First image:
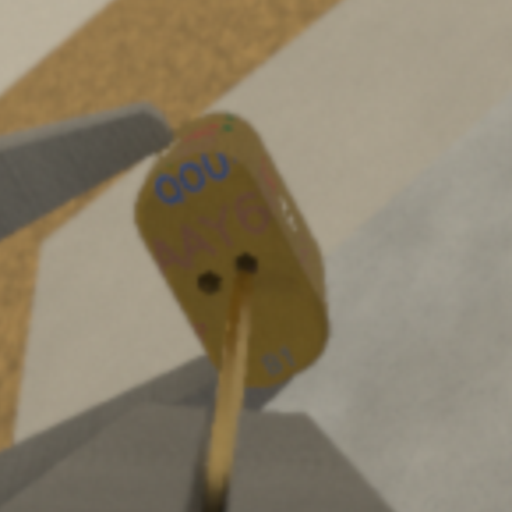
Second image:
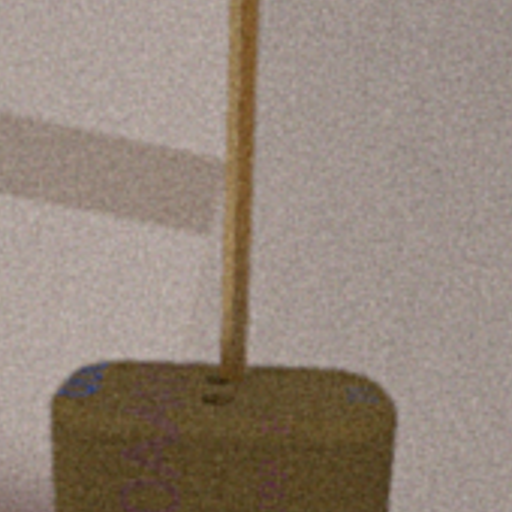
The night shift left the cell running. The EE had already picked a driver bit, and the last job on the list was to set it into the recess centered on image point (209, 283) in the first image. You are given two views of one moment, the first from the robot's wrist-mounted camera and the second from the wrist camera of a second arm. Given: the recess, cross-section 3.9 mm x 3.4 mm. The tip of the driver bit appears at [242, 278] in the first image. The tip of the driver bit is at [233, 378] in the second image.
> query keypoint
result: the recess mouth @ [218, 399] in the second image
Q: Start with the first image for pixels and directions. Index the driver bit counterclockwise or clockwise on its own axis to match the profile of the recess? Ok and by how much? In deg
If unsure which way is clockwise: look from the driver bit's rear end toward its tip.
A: Can't tell exactly from this view: somewhere between 15° clockwise and 19° counterclockwise. I'd look again from closer, or from another side.
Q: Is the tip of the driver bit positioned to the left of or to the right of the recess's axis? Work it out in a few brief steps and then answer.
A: Tip at [242, 278], recess at [209, 283]
Gap along the axis ≈ 0.7 mm
Pushed straight in, it lands at [242, 277]
Its miss has a component of 31.7 px right
Scale that way ≈ 6.79 px/mm
Offset = 31.7 / 6.79 = 4.7 mm
Answer: right
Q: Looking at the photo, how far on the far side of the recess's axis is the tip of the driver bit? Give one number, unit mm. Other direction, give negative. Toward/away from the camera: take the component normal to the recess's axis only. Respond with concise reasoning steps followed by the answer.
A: The first image: tip at [242, 278], recess at [209, 283]
The second image: tip at [233, 378], recess at [218, 399]
Let g be the gap along the axis, d the offset away from the first image's camera, and s the offset to the right in the first image
s ≈ 4.7 mm
In the first image it looks -1.5 mm out along the axis: 0.33 g + 0.94 d - 0.04 s = -1.5
In the second image it looks 2.4 mm out along the axis: 0.93 g - 0.23 d + 0.28 s = 2.4
Solving: g = 0.8 mm, d = -1.7 mm
Answer: -1.7
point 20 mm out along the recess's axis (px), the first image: [200, 332]
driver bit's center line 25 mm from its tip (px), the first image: [235, 341]
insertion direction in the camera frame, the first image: [0.06, -0.24, 0.97]
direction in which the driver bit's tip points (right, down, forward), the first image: [0.06, -0.24, 0.97]
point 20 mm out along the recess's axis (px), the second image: [223, 209]
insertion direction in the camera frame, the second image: [-0.03, 0.94, 0.35]
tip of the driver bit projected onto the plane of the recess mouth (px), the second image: [233, 384]
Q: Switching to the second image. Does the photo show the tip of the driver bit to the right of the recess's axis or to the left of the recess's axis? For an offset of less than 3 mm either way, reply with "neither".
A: neither
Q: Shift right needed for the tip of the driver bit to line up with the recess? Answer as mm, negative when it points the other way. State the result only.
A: -1.6
